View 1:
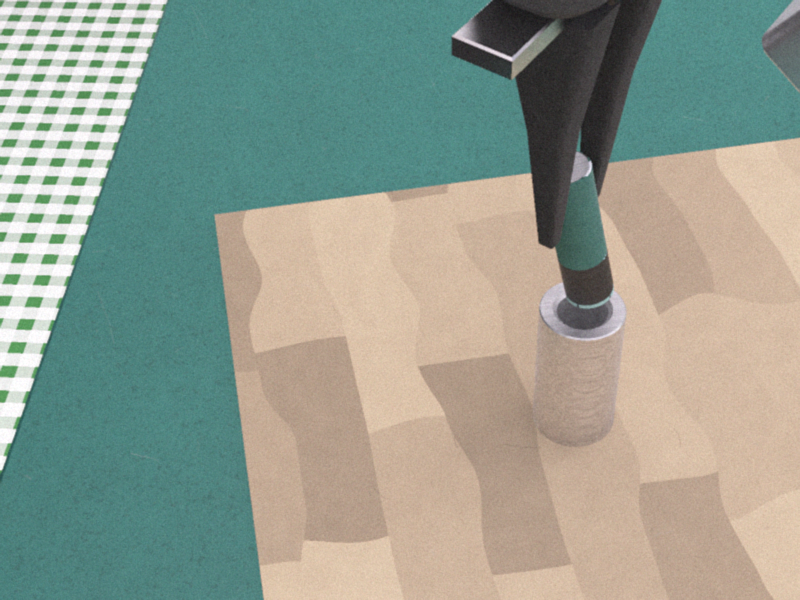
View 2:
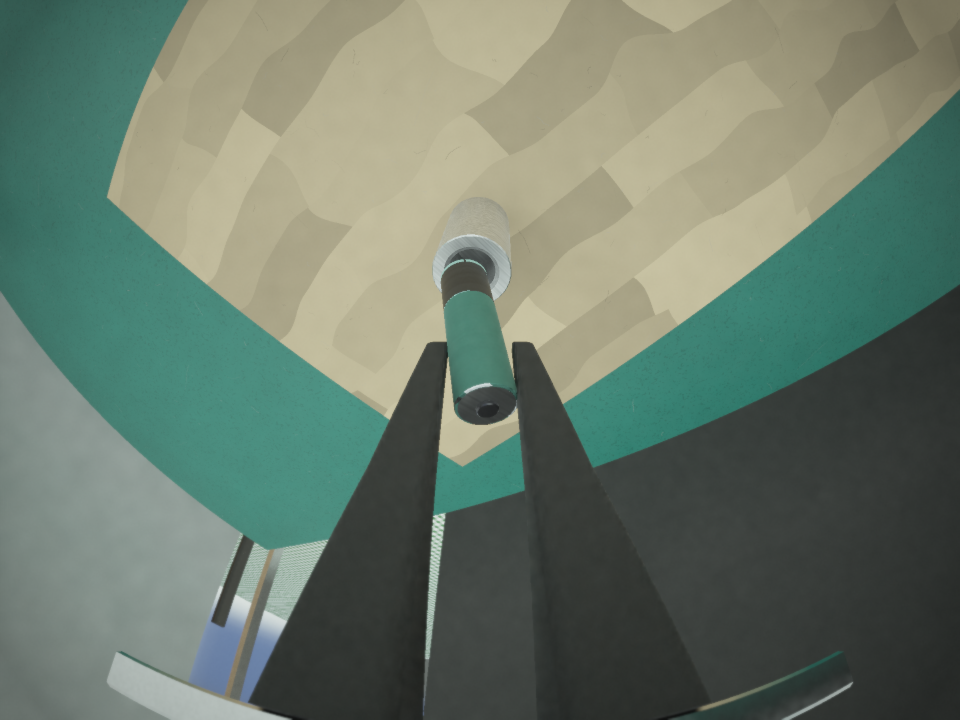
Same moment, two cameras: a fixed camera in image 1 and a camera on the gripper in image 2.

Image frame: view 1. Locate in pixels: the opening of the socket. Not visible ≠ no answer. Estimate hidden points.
(582, 308)
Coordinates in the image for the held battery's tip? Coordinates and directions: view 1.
(589, 290)
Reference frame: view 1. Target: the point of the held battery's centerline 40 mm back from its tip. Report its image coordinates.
(570, 193)
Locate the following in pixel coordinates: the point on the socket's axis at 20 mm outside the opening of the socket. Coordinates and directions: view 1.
(587, 258)
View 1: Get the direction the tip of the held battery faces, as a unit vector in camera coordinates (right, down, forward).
[0.23, 0.65, 0.72]
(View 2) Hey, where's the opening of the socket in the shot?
(471, 272)
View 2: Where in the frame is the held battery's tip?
(463, 278)
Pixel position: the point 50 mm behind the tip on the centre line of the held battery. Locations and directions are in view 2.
(487, 406)
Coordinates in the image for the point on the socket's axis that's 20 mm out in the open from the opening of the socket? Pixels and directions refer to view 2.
(466, 303)
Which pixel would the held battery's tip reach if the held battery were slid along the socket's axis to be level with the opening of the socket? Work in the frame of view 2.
(465, 270)
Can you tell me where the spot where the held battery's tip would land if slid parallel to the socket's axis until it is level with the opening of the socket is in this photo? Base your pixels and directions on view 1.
(588, 305)
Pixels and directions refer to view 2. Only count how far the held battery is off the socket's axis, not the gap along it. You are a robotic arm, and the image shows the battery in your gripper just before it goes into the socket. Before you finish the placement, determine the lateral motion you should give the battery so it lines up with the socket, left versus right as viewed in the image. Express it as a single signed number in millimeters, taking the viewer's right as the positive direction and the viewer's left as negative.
+2.1 mm
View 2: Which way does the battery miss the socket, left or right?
left
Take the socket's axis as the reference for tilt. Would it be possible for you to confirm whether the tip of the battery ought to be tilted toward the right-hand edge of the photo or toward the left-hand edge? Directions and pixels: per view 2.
It ought to be tilted toward the right-hand edge.
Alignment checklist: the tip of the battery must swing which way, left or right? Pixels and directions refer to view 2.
right
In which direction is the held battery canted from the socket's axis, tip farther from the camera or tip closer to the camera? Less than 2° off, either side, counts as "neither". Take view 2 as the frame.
Closer
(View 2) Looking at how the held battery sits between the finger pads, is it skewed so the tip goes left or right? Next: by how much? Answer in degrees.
Left, 7°
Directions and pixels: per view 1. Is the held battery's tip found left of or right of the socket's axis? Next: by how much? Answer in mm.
Right, 1.5 mm
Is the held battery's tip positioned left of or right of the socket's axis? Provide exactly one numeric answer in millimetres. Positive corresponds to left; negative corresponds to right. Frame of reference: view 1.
-1.5
